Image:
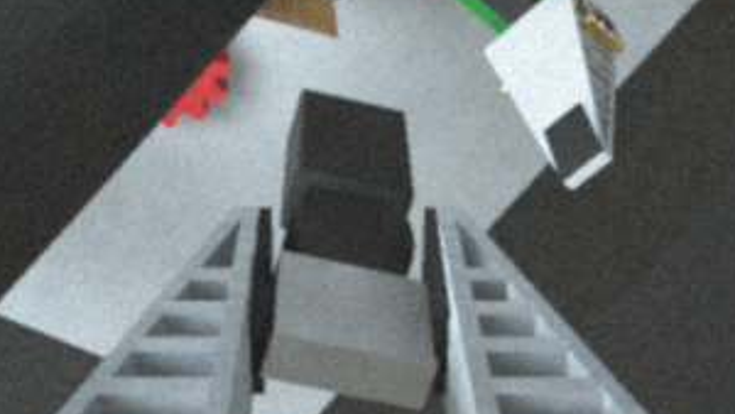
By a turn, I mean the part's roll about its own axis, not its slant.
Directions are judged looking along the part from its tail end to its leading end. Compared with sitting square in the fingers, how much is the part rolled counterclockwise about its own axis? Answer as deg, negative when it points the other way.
-15
